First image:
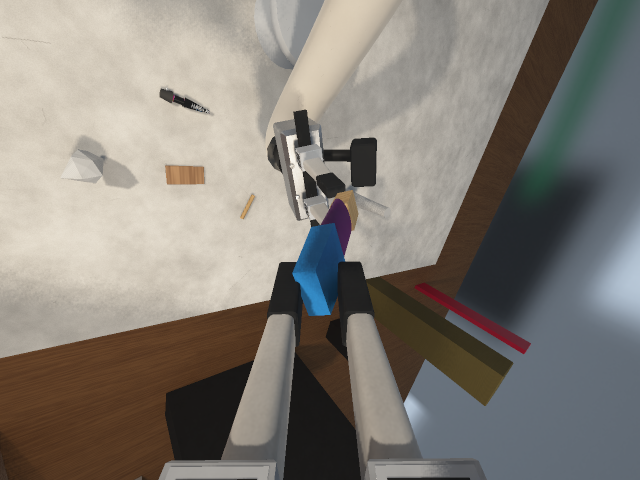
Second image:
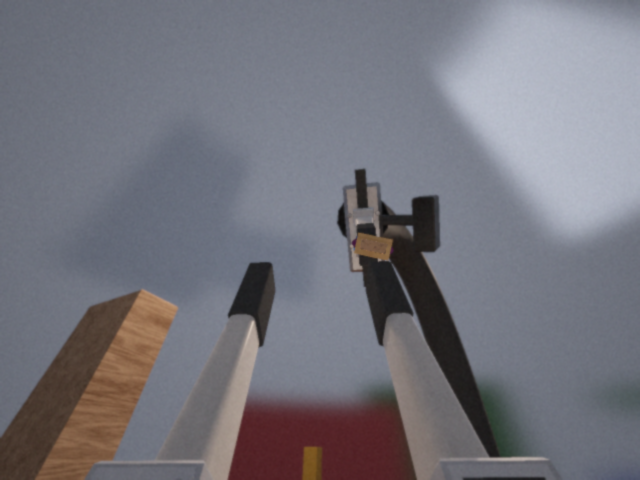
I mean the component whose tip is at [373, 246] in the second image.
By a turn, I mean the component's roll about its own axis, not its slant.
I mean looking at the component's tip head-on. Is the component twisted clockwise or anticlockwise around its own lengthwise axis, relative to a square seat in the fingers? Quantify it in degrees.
Clockwise, 16°
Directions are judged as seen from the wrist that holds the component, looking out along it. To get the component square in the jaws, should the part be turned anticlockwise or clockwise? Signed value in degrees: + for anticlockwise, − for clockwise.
-16
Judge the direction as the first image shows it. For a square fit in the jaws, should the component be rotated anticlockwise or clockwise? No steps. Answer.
Clockwise
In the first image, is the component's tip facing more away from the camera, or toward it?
Away
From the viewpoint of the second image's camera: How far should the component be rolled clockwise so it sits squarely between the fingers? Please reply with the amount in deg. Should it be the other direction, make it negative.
-16
